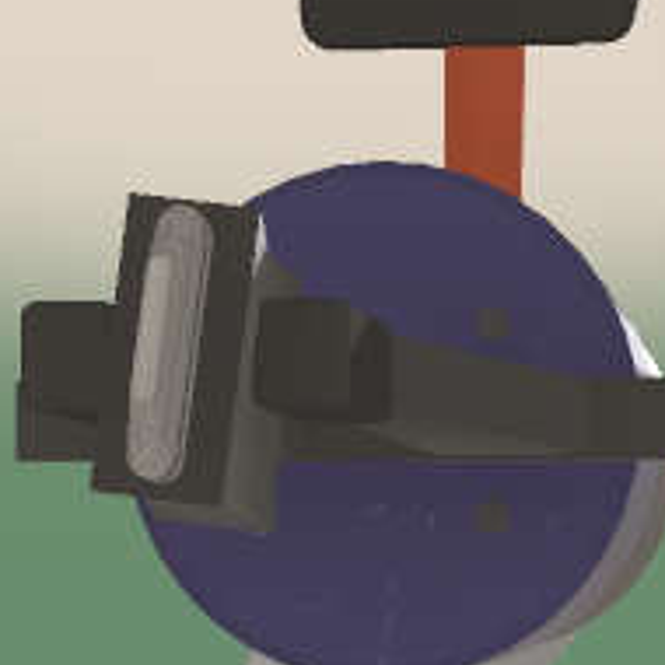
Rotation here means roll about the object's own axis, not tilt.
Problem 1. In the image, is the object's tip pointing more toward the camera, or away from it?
Toward
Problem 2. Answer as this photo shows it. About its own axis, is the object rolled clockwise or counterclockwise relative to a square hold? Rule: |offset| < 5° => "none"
Clockwise
